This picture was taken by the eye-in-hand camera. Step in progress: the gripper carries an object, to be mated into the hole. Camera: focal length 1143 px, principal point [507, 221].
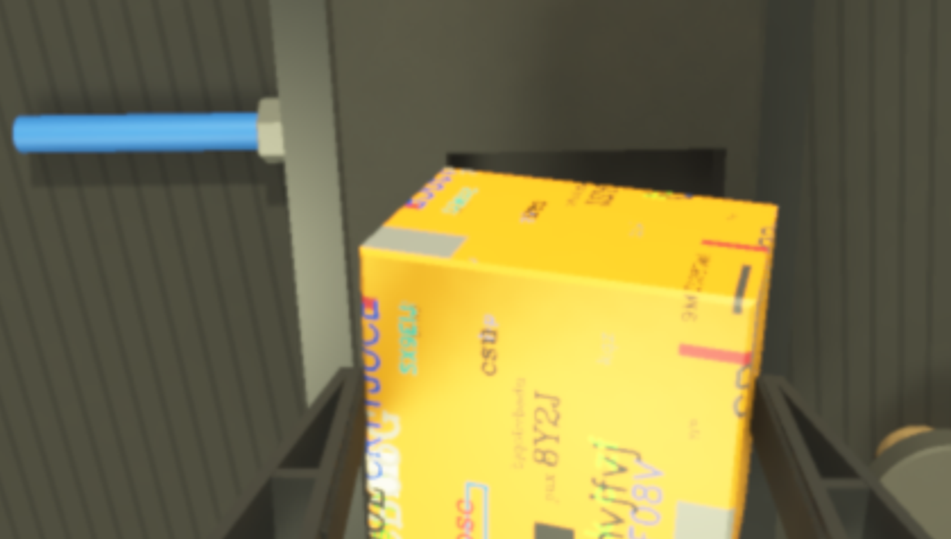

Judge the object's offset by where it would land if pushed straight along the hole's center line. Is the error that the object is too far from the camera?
No
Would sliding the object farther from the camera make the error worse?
No
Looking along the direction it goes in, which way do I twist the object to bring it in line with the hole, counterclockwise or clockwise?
Twist it 2° counterclockwise.
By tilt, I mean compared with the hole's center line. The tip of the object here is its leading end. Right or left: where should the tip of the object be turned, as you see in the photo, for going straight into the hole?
left
